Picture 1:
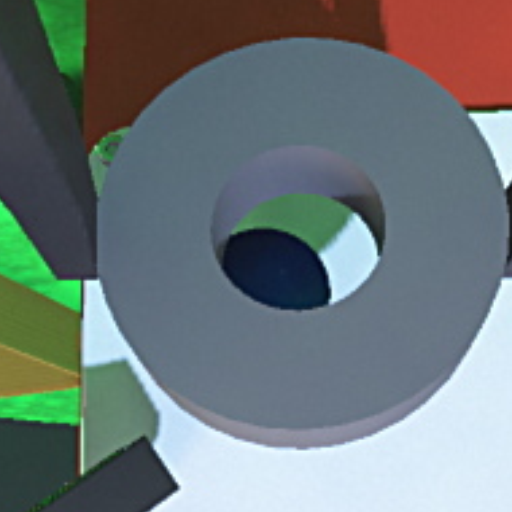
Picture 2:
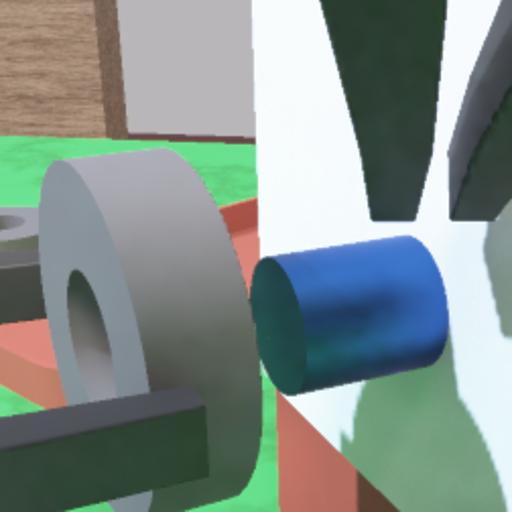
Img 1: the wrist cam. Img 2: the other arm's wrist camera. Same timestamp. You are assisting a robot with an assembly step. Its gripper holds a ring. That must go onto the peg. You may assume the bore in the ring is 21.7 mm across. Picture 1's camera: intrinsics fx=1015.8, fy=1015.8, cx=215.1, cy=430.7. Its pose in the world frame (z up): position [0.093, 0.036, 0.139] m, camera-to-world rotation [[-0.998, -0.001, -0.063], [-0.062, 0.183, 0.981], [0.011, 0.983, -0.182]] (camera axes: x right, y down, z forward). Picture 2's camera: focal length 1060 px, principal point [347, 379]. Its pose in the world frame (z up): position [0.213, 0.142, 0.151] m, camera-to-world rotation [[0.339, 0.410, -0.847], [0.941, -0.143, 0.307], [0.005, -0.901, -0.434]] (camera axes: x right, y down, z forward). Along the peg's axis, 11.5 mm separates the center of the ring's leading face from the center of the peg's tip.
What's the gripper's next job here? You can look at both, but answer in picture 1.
Tilt the ring's tail end 2° right, pivoting on its leading end. Shift the ring 5.4 mm left. Then guide it straight on.
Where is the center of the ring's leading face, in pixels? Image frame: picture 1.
[299, 266]
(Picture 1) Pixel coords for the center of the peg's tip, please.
[261, 293]
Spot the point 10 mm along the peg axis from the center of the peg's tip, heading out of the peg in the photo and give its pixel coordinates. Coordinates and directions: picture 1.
[260, 270]
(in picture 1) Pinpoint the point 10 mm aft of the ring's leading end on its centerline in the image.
[298, 240]
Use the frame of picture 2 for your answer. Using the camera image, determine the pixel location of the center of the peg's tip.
[276, 327]
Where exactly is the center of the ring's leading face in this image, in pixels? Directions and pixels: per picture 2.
[189, 326]
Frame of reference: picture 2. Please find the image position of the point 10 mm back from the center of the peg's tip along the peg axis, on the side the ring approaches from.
[212, 339]
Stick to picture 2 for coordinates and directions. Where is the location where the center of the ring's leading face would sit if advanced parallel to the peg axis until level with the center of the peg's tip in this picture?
[262, 313]
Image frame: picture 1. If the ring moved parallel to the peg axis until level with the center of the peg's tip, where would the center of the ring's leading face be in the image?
[298, 293]
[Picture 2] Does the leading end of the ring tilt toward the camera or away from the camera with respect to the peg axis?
away
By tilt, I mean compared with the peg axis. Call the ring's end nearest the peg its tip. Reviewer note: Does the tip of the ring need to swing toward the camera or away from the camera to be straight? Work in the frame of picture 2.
The tip needs to swing 2° toward the camera.
